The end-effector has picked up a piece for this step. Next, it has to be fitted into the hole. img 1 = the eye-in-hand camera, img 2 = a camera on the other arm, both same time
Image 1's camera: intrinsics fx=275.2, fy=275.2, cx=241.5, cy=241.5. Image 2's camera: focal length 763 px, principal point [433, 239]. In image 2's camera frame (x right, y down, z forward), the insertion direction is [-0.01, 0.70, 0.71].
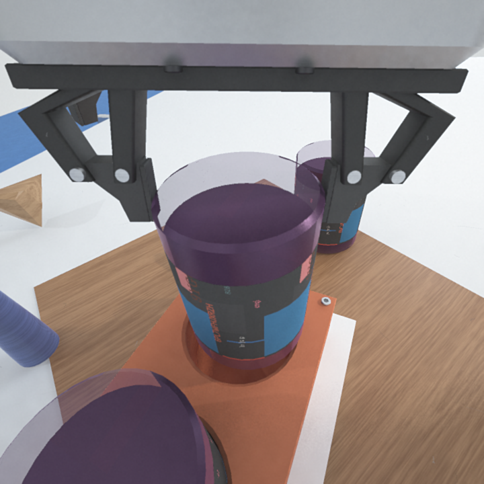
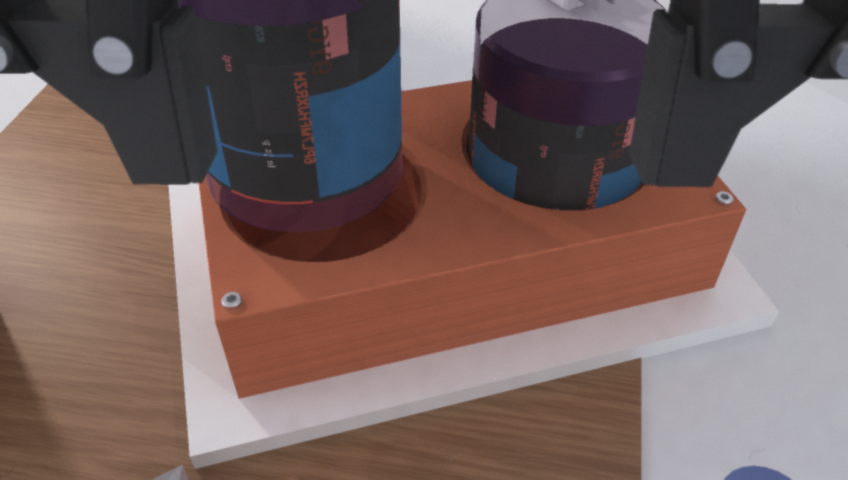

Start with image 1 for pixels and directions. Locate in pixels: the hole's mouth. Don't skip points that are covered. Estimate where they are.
[239, 324]
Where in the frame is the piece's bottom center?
[247, 315]
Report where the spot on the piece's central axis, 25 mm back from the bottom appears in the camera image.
[245, 289]
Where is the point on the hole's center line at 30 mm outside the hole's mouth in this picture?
[234, 293]
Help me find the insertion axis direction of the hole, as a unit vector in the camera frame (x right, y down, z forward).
[0.08, 0.74, 0.67]
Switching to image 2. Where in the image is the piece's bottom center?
[306, 170]
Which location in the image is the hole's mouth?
[324, 187]
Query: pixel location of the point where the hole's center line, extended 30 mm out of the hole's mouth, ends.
[315, 113]
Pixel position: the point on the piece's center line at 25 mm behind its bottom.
[298, 107]
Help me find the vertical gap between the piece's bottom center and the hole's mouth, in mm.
5 mm
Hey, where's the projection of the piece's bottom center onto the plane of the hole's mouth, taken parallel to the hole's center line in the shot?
[308, 182]
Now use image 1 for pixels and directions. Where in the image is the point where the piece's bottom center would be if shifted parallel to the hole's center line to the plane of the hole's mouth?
[248, 320]
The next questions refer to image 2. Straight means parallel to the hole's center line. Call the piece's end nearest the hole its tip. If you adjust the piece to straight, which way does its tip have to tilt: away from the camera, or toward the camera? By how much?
Away from the camera, 1.6 degrees
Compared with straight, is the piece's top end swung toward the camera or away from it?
The top end is swung away from the camera.
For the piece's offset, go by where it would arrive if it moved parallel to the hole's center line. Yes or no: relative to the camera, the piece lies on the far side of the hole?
Yes
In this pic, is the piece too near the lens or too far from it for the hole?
Too far
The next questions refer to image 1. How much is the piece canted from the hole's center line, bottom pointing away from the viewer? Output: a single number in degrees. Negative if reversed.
+1.4
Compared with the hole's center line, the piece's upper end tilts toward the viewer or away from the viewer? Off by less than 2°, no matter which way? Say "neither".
neither
